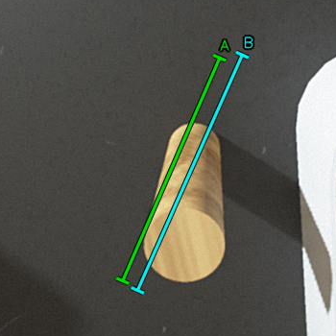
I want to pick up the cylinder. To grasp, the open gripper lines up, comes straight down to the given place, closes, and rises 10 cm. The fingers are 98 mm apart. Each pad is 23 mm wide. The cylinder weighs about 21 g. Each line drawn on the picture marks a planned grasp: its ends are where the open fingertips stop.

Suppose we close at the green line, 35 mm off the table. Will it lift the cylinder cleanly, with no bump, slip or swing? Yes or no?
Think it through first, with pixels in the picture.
Open fingertips: (122, 280) and (219, 57)
Way in: clear.
The fingers overlap it by 53 mm from their tips.
Width at the pads: 21 mm
Once gripped, the pads press on it head-on.
Weight: about 21 g
Center of mass: (190, 185), 5 mm horizontally from the middle of where it's gripped
The pads can hold that.
Answer: Yes
